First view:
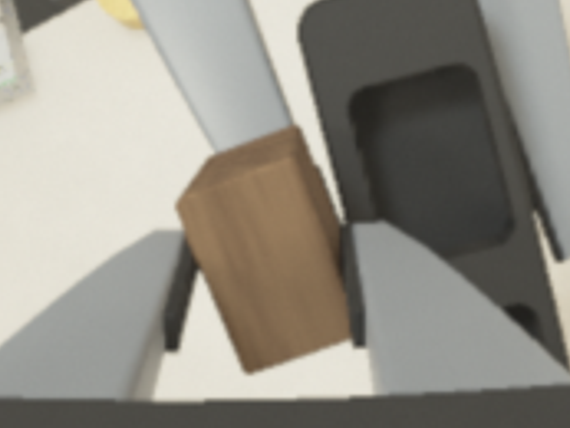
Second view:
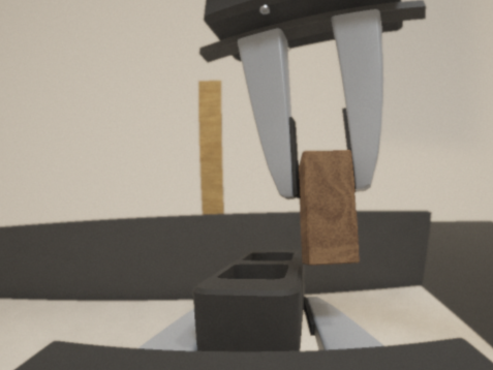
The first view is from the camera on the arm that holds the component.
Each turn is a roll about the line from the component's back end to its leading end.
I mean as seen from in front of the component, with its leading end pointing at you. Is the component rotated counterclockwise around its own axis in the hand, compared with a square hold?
no

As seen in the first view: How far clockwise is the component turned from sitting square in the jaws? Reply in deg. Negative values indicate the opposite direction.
-19
